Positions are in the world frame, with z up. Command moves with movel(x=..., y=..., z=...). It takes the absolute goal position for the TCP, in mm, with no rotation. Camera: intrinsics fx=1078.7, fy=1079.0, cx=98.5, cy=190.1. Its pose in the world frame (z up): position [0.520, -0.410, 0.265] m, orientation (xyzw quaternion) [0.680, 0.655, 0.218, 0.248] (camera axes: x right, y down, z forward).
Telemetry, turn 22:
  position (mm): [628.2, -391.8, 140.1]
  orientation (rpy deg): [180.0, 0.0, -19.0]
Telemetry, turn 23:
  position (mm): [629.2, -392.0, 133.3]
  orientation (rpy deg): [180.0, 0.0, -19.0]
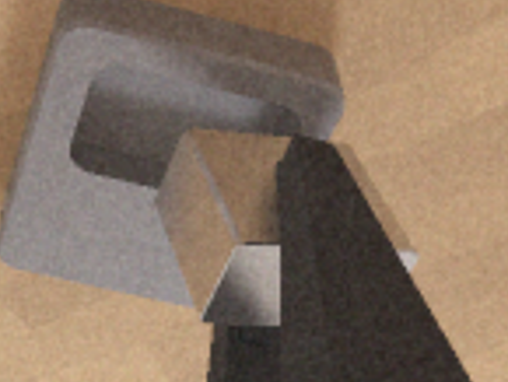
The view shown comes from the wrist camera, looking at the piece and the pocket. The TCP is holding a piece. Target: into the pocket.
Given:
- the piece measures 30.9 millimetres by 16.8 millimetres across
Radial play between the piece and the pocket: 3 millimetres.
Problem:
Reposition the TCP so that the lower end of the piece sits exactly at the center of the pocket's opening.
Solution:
movel(x=629.3, y=-402.9, z=123.2)

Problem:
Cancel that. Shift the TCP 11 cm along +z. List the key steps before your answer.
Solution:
Now at [629.2, -392.0, 133.3]
Move by [0.0, 0.0, 110.0]
x: 629.2 + 0.0 = 629.2
y: -392.0 + 0.0 = -392.0
z: 133.3 + 110.0 = 243.3
=> movel(x=629.2, y=-392.0, z=243.3)

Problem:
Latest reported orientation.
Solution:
[180.0, 0.0, -19.0]
